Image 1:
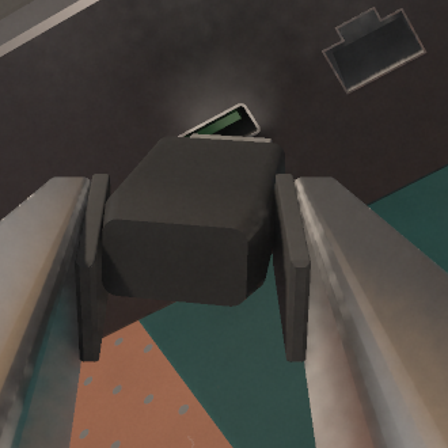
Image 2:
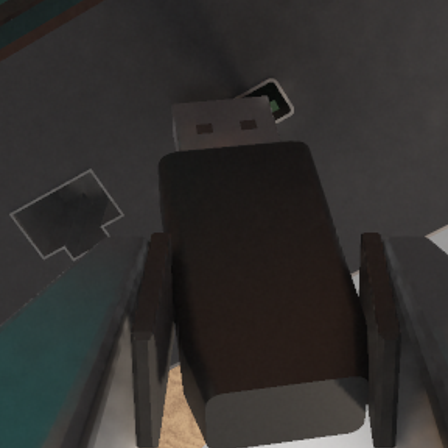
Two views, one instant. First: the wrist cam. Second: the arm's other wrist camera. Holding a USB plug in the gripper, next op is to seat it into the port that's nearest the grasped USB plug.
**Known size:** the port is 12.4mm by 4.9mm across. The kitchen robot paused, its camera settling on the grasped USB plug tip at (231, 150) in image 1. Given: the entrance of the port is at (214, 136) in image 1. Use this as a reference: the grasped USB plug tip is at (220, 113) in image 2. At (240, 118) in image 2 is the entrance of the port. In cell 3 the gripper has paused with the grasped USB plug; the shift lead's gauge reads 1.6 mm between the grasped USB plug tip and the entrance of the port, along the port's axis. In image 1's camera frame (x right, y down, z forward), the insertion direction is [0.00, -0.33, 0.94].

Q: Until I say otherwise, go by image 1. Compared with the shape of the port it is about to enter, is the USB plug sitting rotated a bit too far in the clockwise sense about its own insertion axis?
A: Yes
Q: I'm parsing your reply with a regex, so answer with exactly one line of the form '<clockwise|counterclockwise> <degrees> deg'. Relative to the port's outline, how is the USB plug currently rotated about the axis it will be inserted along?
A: clockwise 30.8 deg
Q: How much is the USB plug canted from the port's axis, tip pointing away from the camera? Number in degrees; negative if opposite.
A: +14.6
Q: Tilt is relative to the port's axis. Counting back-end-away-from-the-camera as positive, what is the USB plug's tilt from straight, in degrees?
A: -14.6 degrees
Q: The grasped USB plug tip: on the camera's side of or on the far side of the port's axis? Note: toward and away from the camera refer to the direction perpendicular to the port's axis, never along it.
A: far side
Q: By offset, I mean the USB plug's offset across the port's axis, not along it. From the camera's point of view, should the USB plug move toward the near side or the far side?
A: Toward the near side.
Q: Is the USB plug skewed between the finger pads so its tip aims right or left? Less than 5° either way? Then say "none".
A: right
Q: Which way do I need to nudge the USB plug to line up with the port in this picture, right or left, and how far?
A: Left, 2.4 mm
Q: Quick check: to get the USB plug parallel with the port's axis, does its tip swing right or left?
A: left
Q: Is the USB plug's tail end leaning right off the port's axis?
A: no
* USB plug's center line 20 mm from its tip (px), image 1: (211, 190)
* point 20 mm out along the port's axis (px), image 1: (217, 209)
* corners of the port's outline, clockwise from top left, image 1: (170, 143), (242, 104), (258, 130), (187, 167)
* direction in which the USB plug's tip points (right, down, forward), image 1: [0.17, -0.09, 0.98]
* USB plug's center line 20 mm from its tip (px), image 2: (244, 223)
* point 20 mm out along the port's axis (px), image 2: (236, 193)
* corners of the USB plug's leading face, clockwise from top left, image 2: (171, 102), (267, 94), (267, 123), (172, 131)
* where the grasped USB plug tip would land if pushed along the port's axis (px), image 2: (220, 108)
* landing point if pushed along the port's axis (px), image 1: (231, 145)
